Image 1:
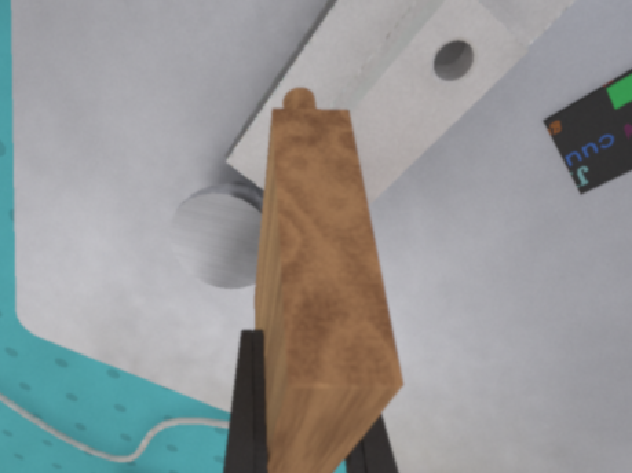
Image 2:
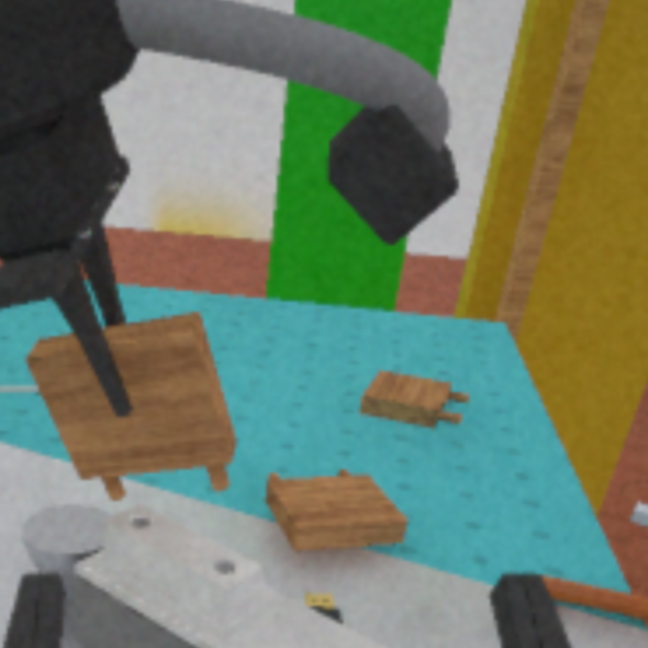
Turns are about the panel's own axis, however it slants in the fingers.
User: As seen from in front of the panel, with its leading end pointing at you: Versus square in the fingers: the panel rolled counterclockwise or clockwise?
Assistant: Counterclockwise
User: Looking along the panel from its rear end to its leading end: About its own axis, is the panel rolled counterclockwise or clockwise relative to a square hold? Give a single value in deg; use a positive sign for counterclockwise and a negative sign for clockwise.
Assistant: -2
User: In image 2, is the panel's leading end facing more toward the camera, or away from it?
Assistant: Away
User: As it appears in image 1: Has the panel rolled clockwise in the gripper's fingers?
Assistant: Yes
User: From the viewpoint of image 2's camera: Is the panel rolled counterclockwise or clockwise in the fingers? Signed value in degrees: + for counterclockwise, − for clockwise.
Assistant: -2
